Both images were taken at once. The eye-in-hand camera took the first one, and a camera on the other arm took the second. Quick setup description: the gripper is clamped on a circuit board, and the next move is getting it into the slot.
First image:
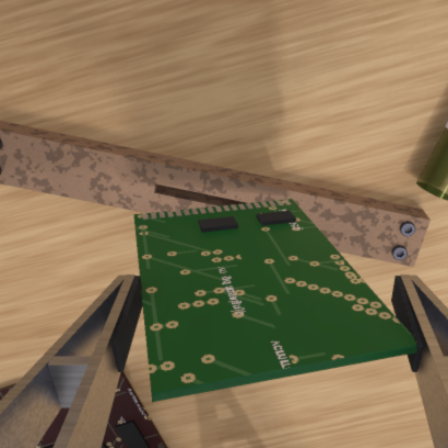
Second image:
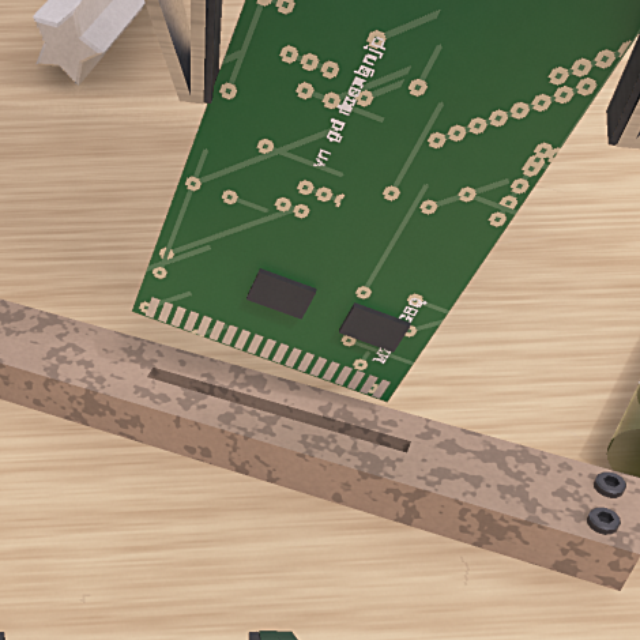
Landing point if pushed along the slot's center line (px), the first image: (218, 197)

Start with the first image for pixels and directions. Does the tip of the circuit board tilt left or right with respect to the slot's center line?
Left

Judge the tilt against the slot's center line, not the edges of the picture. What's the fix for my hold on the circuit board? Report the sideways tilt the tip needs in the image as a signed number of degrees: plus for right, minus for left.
15°
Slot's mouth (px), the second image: (275, 408)
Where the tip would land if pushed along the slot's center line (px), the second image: (255, 397)
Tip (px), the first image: (215, 208)
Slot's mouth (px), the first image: (230, 204)
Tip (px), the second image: (260, 354)

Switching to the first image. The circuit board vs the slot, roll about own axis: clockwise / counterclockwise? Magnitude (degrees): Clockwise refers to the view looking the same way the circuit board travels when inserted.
Counterclockwise, 12°
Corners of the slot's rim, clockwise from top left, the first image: (155, 183), (306, 215), (304, 223), (154, 192)
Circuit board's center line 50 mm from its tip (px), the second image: (420, 45)
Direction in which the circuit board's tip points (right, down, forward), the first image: [-0.27, -0.36, 0.90]
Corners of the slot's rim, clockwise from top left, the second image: (153, 367), (411, 441), (407, 452), (146, 377)
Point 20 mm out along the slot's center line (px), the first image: (224, 234)
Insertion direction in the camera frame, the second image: [0.00, 0.67, 0.74]

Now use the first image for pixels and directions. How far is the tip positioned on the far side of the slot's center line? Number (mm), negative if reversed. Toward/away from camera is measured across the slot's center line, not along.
-1
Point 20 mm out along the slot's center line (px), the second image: (290, 303)
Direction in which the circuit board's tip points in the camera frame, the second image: [-0.26, 0.60, 0.76]
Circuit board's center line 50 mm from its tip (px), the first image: (267, 316)

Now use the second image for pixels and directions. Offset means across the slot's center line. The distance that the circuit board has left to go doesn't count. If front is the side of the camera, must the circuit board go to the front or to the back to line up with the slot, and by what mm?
To the front, 2 mm.

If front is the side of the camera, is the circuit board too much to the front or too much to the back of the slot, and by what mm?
Too much to the back, 2 mm.
